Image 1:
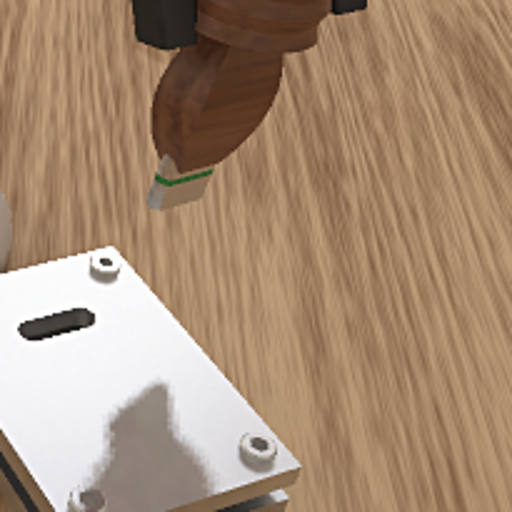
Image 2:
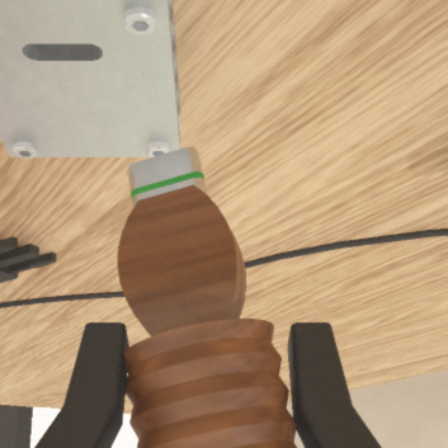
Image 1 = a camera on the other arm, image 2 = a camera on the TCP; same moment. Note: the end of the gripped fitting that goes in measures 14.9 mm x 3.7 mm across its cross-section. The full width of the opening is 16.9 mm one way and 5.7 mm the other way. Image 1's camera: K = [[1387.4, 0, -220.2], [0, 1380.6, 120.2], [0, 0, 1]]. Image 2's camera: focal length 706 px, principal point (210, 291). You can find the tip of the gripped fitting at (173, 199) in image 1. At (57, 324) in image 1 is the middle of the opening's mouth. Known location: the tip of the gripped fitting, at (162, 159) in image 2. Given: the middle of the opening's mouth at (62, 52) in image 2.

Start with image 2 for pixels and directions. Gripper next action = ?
Swing the gripped fitting's tail end 10 degrees to the left and 4 degrees further from the camera, pivoting on its tip. Twist it 13 degrees clockwise, as seen from its tail end. Shift the gripped fitting 0.0211 m to the left and 0.0040 m further from the camera. Then push it straight in.
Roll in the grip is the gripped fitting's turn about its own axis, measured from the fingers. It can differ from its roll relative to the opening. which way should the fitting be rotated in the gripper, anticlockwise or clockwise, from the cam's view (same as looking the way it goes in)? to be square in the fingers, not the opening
clockwise
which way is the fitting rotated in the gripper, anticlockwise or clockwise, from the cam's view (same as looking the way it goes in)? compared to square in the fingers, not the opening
anticlockwise
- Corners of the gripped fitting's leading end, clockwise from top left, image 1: (143, 201), (190, 188), (204, 198), (157, 212)
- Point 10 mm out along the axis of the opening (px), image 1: (65, 287)
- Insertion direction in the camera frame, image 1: [-0.03, 0.80, 0.59]
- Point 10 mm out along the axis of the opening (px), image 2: (59, 93)
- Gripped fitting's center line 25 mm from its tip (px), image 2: (183, 274)
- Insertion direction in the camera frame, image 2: [0.00, -0.95, 0.30]
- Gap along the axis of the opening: 0.0255 m
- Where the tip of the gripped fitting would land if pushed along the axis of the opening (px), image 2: (164, 50)
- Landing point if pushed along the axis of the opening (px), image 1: (148, 296)
